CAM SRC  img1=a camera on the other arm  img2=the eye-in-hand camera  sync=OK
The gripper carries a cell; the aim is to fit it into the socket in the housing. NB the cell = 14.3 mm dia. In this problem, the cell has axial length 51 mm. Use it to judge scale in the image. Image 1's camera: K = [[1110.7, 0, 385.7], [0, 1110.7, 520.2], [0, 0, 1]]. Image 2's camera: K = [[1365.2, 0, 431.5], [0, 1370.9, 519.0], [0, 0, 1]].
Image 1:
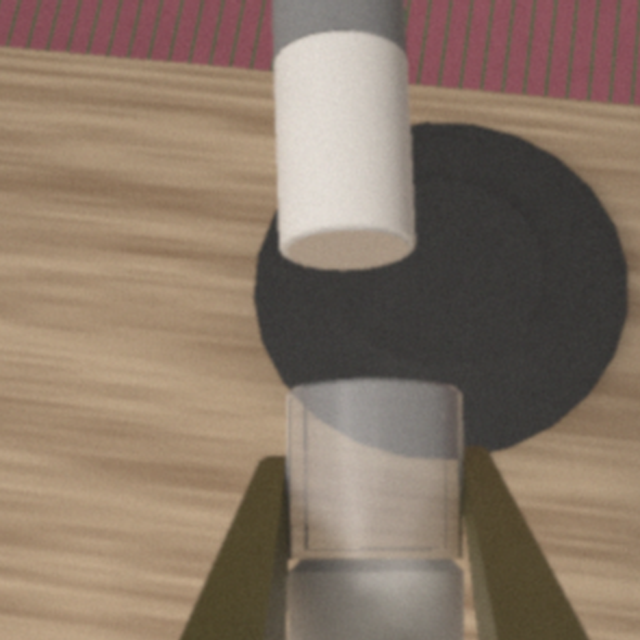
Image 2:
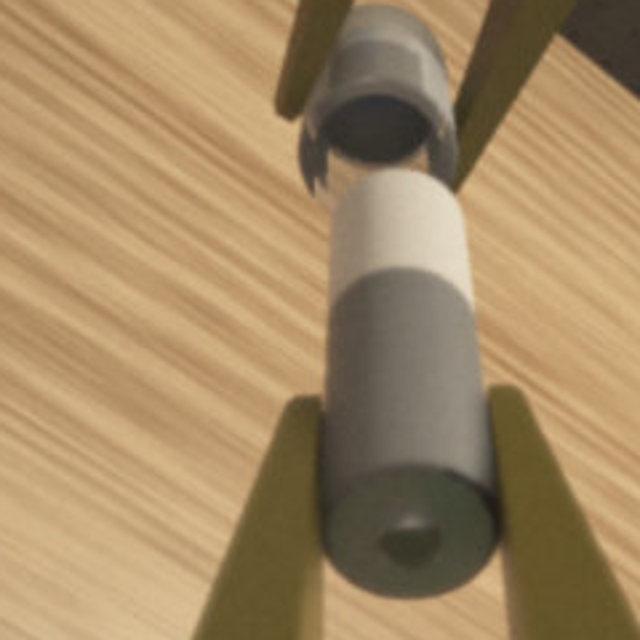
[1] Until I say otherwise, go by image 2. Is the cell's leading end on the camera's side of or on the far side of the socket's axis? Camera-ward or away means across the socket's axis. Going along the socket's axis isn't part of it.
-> far side
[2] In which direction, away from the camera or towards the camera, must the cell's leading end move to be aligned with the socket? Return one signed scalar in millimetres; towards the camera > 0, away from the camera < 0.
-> 2.0
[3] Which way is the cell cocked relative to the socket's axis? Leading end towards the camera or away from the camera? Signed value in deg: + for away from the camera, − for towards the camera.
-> -3.2
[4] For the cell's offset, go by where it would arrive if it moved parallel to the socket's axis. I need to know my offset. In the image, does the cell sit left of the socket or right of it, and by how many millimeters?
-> Right of it, 1.9 mm
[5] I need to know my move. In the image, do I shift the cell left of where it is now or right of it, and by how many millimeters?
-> Left of it, 1.9 mm
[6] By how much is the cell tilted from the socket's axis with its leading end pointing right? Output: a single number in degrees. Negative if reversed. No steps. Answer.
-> -0.2
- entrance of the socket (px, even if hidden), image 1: [374, 392]
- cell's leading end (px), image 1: [347, 250]
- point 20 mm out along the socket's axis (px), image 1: [373, 203]
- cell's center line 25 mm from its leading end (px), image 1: [339, 24]
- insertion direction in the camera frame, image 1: [0.01, 1.00, -0.04]
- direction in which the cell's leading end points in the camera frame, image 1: [0.04, 1.00, -0.08]
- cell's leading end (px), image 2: [397, 230]
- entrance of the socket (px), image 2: [377, 157]
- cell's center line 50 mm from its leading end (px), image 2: [410, 536]
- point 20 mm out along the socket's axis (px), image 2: [378, 232]
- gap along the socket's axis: 15.2 mm
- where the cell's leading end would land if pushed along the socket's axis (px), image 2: [395, 174]
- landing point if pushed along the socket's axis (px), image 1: [348, 393]
